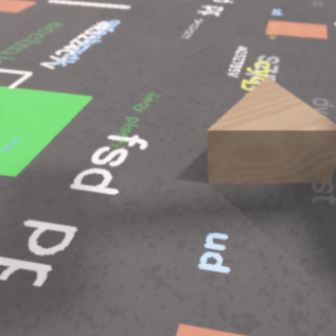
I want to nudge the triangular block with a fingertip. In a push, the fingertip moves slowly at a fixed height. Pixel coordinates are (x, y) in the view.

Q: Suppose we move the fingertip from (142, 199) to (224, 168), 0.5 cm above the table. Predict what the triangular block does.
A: It slides along with almost no turn.
